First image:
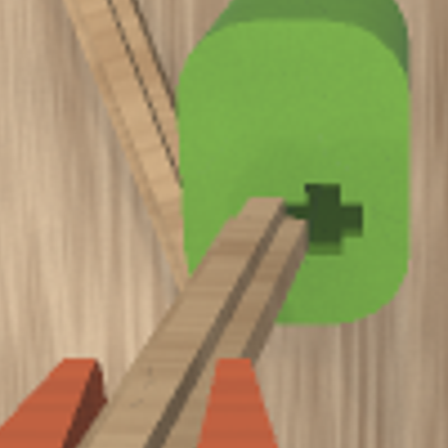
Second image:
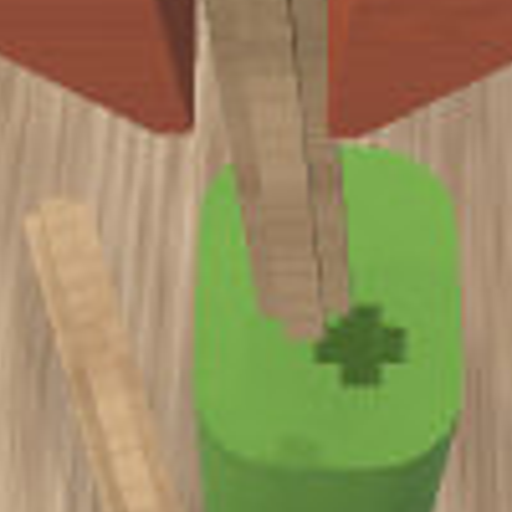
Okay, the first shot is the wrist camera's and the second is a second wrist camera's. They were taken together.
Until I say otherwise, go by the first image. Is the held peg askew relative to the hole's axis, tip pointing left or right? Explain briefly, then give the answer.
Tip at [268, 233]
50 mm back along its center line: [167, 416]
If it were straight, that would be at [214, 416]
The difference has a component of 45.5 px left
At about 11.59 px/mm, that's 45.5 / 11.59 = 3.9 mm
Its tail end leans asin(3.9 / 50) = 4° that way, so its tip points right
Final answer: right
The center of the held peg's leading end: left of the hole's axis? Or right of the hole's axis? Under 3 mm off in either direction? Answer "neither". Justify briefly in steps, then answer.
Tip at [268, 233], hole at [323, 219]
Gap along the axis ≈ 8.3 mm
Pushed straight in, it lands at [275, 212]
Its miss has a component of 49.2 px left
Scale that way ≈ 7.84 px/mm
Offset = 49.2 / 7.84 = 6.3 mm
Final answer: left
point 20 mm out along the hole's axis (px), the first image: [314, 273]
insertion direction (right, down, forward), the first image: [0.00, -0.31, 0.95]
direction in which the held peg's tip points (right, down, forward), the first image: [0.08, -0.31, 0.95]
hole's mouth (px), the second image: [360, 344]
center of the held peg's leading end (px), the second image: [305, 299]
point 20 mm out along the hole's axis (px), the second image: [371, 254]
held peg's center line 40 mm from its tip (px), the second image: [277, 78]
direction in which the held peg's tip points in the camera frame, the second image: [0.05, 0.45, 0.89]
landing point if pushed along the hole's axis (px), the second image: [303, 335]
